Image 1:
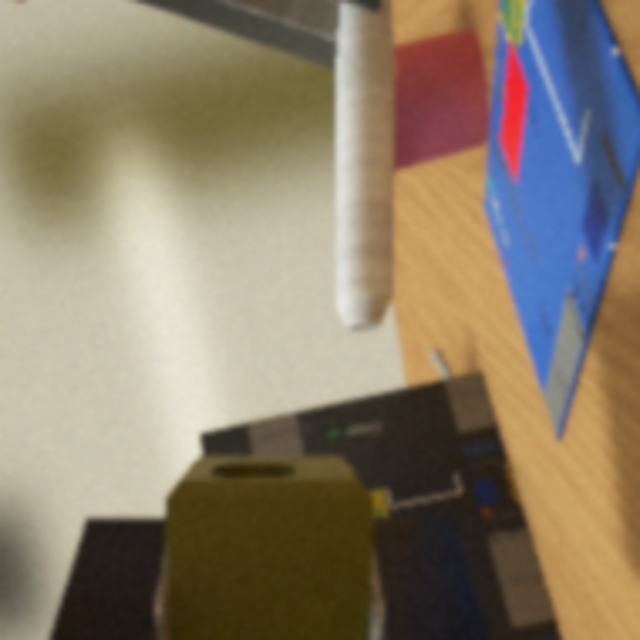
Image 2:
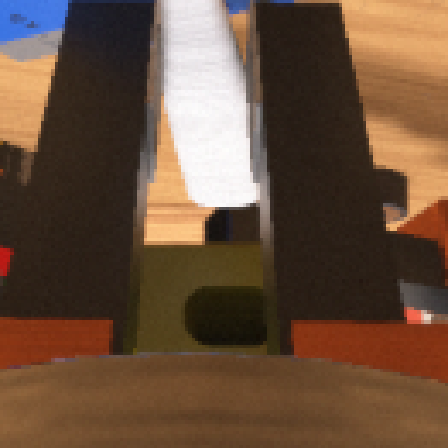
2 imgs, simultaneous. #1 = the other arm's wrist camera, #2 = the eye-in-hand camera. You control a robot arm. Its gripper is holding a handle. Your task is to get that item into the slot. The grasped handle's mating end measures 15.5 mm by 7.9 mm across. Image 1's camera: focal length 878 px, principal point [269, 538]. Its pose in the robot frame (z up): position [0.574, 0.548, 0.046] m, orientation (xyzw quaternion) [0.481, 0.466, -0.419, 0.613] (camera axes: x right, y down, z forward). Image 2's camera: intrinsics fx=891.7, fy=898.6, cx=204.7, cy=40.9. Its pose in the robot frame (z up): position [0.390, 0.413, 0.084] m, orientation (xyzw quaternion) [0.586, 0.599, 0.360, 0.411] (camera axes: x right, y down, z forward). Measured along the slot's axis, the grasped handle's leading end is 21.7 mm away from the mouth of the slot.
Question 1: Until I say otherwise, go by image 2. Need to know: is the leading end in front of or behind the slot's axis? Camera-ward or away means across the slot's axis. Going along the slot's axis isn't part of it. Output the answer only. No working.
behind

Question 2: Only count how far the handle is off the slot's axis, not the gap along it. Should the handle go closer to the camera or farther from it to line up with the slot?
Closer

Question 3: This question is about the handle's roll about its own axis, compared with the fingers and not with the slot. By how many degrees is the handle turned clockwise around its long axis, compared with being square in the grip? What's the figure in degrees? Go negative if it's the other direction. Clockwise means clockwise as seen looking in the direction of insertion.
0

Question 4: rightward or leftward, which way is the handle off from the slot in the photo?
leftward

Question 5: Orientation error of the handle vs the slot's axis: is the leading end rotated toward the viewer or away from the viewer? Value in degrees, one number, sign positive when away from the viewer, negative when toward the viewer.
1

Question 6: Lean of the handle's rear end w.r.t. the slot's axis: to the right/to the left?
left

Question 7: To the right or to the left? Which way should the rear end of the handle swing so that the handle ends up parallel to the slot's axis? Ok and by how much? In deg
right, 6°

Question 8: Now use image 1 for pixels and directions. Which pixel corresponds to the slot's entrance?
[254, 470]

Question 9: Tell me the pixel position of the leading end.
[364, 327]

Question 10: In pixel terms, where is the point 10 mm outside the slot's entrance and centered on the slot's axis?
[254, 405]

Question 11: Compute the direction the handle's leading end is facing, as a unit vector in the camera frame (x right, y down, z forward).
[0.01, 1.00, 0.09]

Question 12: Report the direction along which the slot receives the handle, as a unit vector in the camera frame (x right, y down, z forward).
[0.00, 0.98, 0.20]

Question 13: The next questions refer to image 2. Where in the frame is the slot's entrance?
[231, 315]

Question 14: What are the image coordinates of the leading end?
[227, 195]

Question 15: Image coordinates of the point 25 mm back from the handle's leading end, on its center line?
[215, 133]

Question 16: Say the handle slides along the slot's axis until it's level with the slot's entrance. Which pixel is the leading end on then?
[224, 240]

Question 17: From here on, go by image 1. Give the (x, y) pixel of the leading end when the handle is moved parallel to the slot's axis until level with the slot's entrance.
[361, 469]
